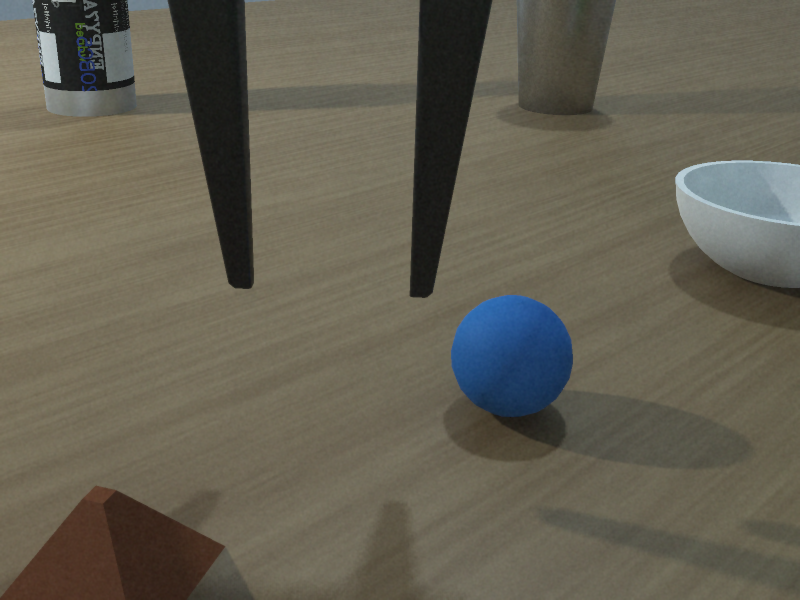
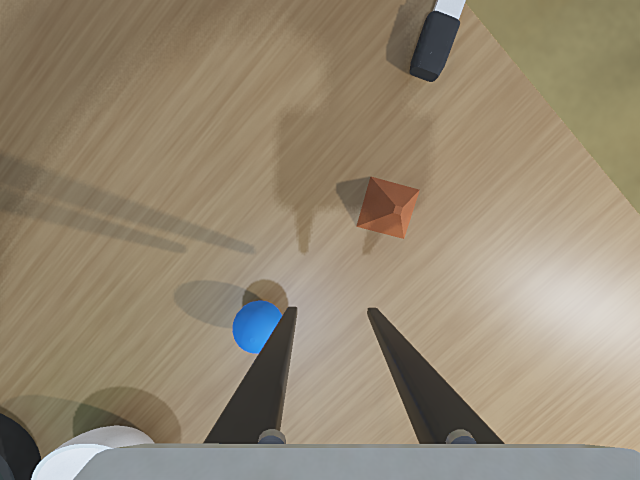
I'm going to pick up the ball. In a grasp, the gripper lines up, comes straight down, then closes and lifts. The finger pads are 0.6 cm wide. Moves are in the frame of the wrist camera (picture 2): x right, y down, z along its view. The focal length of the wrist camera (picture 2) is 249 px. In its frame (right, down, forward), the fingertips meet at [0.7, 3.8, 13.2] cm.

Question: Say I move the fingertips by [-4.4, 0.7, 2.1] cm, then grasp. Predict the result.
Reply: It slips out as the fingers close.
